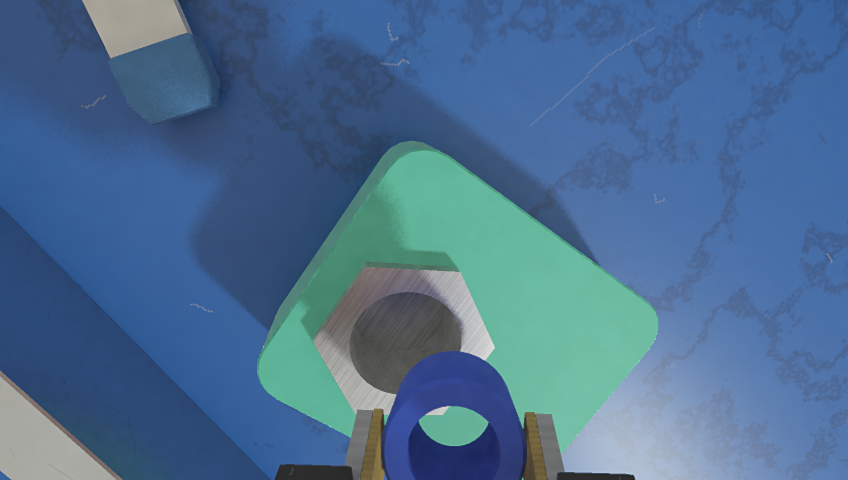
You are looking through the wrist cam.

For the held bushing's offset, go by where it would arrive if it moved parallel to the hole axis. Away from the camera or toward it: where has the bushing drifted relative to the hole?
Away from it
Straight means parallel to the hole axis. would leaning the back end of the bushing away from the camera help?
yes
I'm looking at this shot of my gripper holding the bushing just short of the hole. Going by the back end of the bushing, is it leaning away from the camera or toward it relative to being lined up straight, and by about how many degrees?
Toward the camera, 17°
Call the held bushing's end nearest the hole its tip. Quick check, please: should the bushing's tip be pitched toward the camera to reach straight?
Yes
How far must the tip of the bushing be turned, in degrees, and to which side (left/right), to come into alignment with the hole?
7 degrees, left
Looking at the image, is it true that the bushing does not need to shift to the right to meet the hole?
Yes
